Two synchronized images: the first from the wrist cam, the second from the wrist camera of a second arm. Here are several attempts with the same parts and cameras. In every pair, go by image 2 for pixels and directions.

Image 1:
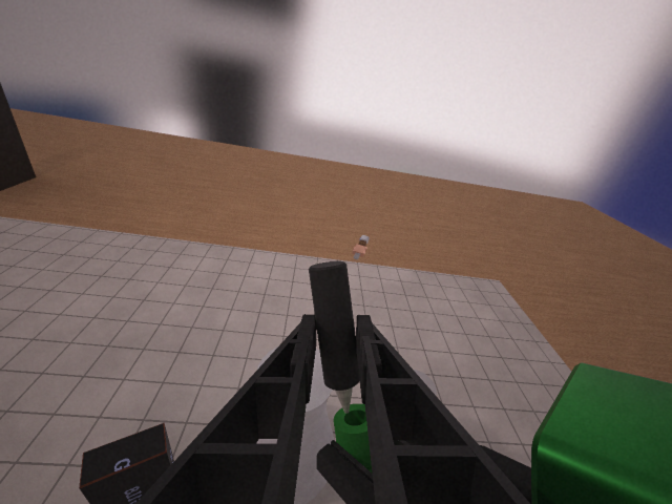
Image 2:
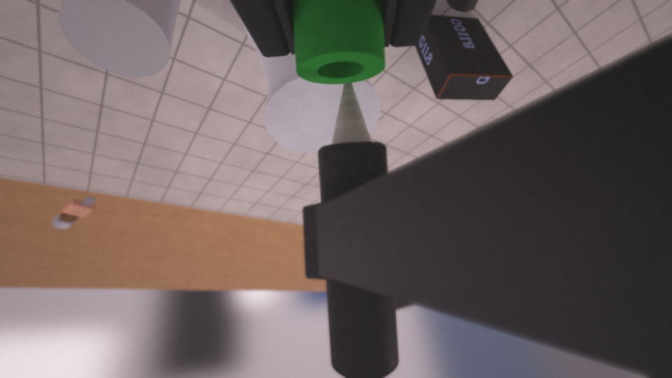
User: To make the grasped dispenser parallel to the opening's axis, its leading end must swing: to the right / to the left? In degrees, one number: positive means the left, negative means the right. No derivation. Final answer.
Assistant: 0

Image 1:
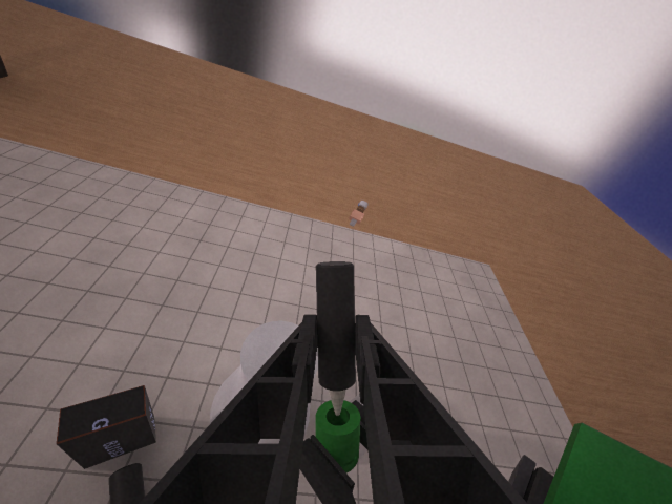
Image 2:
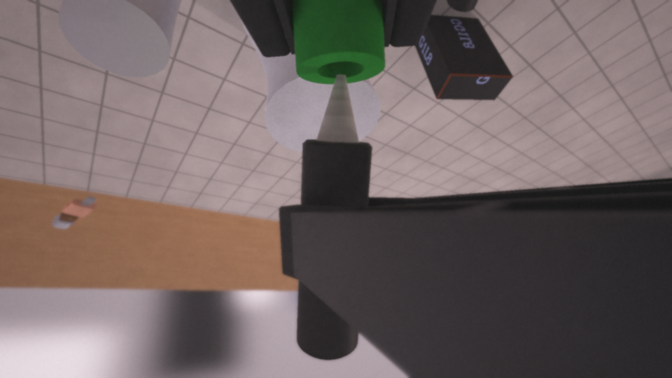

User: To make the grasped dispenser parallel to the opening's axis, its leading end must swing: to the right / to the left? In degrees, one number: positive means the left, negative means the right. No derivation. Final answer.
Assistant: 7

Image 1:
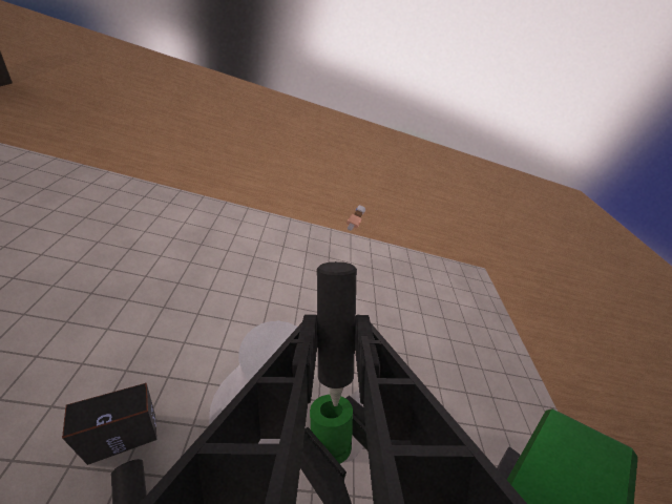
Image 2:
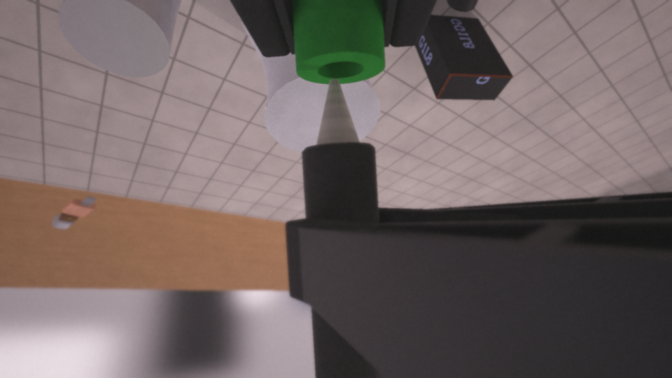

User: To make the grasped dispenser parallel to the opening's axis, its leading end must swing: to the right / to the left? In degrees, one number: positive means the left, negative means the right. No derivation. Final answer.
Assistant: 0

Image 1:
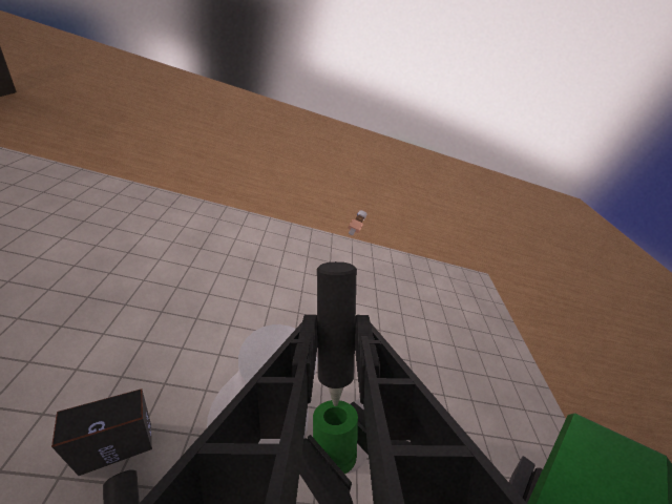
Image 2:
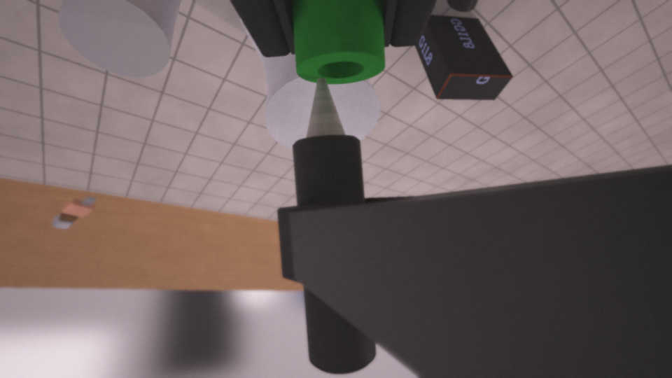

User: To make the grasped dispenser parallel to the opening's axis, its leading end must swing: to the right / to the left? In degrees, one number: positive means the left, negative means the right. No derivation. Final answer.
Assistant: -1
